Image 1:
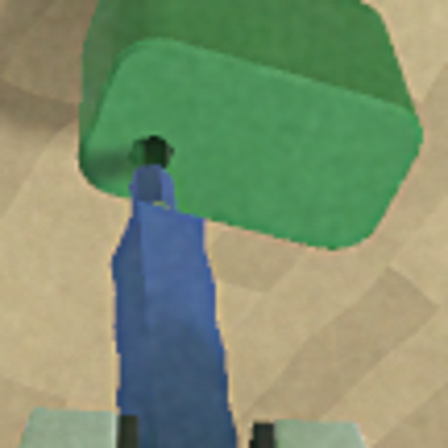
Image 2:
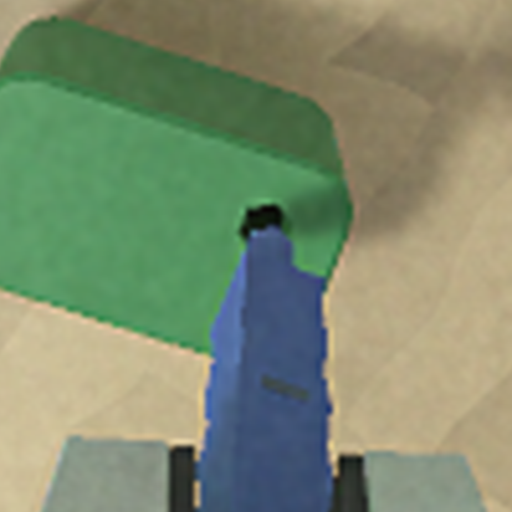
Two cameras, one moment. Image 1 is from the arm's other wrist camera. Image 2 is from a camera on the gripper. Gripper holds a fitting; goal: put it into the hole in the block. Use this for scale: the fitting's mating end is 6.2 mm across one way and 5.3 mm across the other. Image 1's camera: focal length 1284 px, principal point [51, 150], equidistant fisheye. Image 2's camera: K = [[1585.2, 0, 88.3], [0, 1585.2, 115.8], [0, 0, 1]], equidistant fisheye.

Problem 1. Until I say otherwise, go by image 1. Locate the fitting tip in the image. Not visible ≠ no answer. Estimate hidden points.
[150, 180]

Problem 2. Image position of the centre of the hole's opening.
[151, 154]

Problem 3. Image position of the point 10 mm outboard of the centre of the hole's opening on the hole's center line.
[152, 195]

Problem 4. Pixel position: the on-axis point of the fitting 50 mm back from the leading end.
[175, 428]

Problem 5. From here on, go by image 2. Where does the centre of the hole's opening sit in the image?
[265, 229]

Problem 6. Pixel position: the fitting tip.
[268, 248]

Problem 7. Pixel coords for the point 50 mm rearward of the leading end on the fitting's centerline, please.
[262, 483]

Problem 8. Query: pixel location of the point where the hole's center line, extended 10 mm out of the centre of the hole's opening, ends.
[268, 258]

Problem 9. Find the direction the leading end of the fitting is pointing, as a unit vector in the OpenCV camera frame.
[0.11, -0.34, 0.93]

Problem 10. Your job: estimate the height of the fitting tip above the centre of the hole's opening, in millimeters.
6.6 mm

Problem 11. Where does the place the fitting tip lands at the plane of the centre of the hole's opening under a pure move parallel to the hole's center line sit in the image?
[267, 229]

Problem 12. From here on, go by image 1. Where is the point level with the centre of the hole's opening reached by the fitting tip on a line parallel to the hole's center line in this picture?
[149, 153]

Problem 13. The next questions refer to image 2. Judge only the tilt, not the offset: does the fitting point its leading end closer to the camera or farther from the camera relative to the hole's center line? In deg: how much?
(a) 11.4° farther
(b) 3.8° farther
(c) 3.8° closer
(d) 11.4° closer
c

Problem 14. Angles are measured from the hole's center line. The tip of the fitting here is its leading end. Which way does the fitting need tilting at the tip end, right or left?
Left

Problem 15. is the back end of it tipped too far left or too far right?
left

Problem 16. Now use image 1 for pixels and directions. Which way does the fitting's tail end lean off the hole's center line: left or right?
right

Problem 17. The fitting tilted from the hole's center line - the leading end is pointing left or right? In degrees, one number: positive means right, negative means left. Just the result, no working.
-2.1

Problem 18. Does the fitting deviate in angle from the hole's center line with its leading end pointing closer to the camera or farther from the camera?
farther

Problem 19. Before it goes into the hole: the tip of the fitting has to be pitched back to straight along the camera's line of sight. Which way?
Toward the lens
